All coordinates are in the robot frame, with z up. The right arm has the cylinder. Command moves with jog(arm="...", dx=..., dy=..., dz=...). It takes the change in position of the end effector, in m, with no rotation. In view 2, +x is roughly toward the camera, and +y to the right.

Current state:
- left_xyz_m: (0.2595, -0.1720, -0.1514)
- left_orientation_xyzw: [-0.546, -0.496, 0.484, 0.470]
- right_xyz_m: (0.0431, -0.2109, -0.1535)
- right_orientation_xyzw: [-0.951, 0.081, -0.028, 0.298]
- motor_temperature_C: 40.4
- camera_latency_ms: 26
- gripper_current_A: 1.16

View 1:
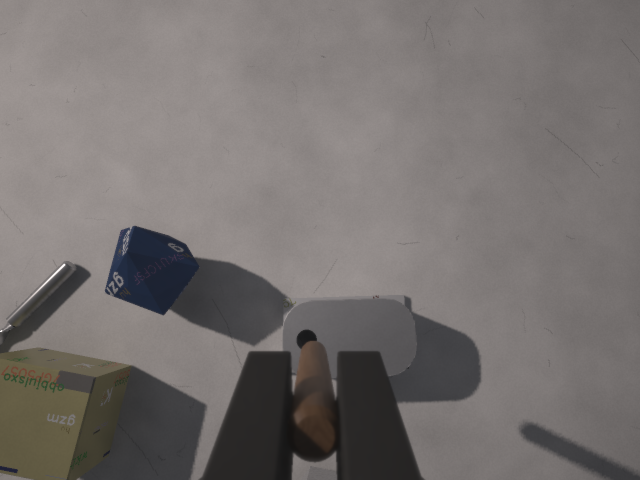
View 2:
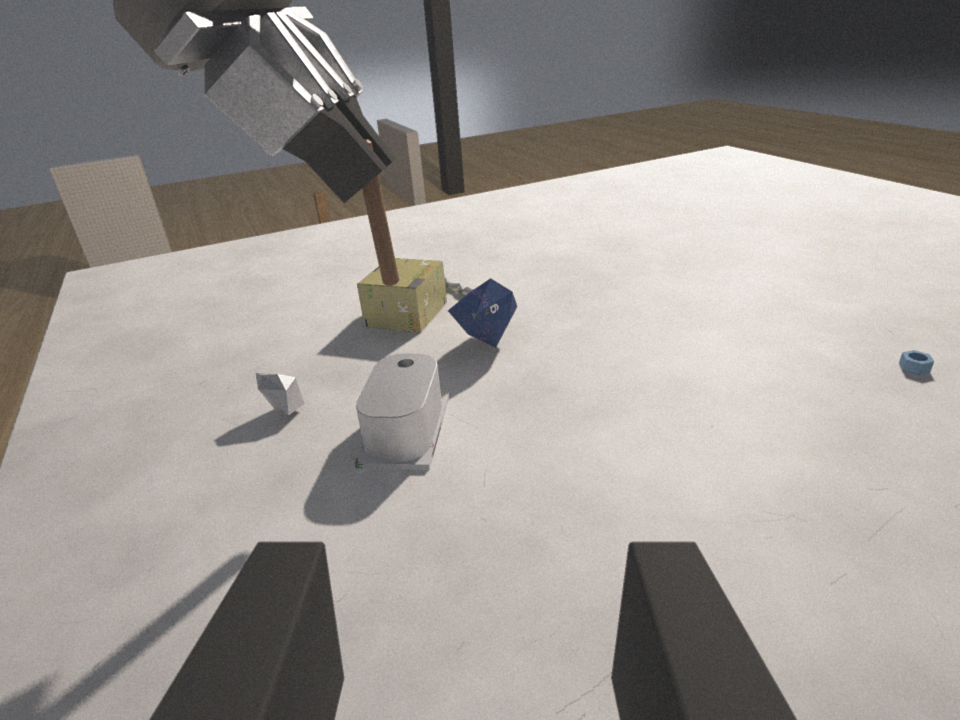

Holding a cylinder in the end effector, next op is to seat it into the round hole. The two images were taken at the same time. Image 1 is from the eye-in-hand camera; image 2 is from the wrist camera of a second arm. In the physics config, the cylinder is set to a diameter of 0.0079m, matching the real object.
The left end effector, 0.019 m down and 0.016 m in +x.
jog(arm="left", dx=0.0160, dy=0.0000, dz=-0.0190)
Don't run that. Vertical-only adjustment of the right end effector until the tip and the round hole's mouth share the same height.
jog(arm="right", dx=0.0000, dy=0.0000, dz=-0.0446)
